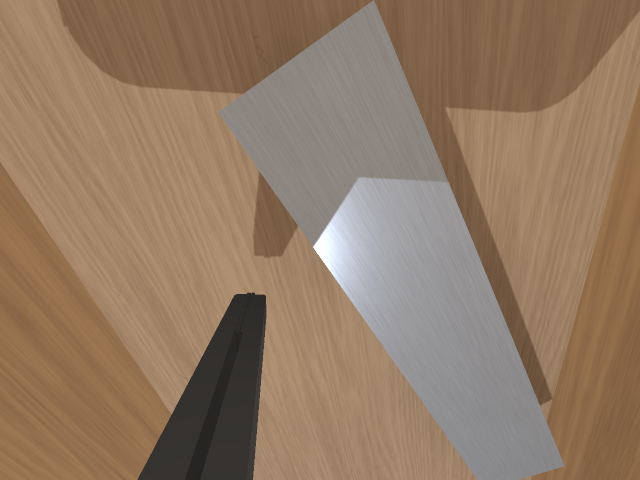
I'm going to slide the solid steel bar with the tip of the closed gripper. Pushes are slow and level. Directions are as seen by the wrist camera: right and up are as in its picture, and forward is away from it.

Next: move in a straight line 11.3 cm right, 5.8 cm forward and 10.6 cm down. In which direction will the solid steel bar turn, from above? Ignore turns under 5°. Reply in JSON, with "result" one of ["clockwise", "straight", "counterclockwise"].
{"result": "straight"}
